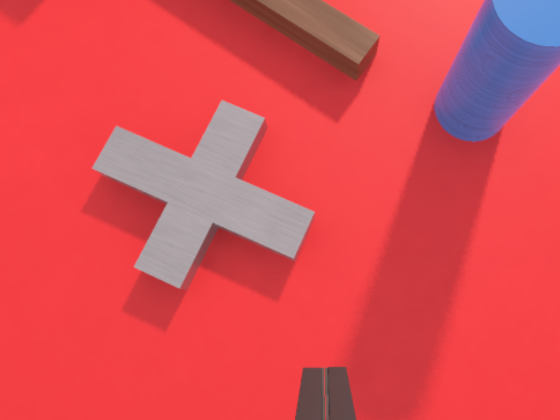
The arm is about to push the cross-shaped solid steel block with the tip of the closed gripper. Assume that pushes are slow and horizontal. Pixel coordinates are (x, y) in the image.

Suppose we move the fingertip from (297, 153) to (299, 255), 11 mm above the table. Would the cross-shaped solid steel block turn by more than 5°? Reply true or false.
true
